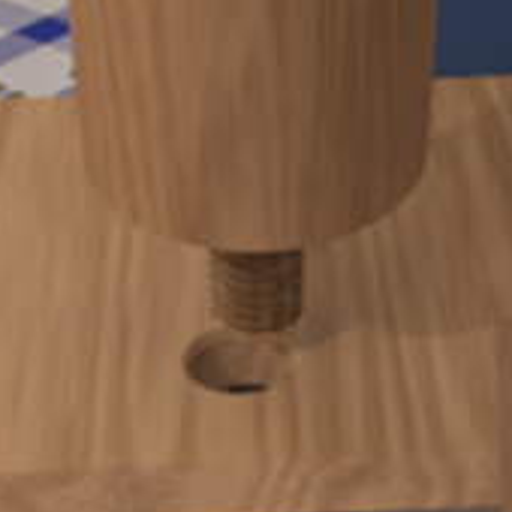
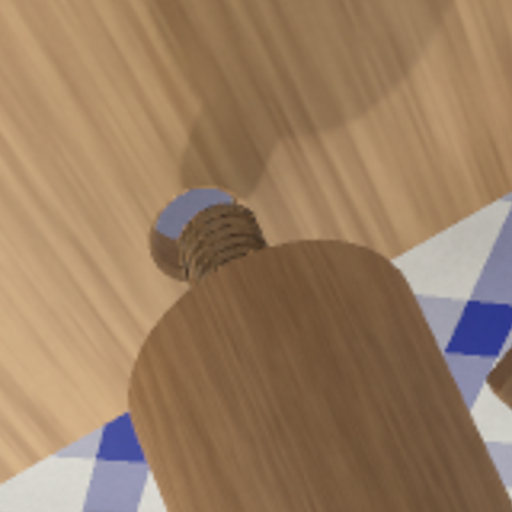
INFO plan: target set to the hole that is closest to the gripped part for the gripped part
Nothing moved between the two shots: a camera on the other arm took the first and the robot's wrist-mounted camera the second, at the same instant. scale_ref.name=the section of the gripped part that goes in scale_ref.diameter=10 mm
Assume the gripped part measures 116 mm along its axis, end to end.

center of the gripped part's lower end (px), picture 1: (257, 309)
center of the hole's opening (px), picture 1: (241, 358)
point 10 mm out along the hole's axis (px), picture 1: (235, 277)
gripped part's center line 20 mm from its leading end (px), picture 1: (255, 150)
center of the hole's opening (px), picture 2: (201, 235)
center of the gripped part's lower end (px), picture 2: (216, 238)
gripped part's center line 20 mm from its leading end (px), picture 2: (270, 362)
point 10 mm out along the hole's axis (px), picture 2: (218, 288)
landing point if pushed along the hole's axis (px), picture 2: (208, 213)
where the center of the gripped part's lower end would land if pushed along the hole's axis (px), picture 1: (259, 346)
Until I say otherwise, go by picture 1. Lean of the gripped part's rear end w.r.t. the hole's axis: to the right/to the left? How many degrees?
right, 2°
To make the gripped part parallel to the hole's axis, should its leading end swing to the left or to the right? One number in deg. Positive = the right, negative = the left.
2
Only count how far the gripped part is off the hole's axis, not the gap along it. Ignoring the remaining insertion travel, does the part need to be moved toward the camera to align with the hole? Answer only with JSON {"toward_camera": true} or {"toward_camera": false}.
{"toward_camera": true}
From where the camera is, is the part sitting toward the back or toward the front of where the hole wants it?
back
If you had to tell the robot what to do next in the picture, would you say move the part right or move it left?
I'd say move it left.
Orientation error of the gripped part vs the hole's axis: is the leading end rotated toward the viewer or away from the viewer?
away
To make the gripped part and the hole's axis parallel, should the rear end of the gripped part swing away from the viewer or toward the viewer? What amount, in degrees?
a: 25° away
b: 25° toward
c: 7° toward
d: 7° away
d
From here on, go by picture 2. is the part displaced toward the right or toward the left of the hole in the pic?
toward the right
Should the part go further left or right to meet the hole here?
left
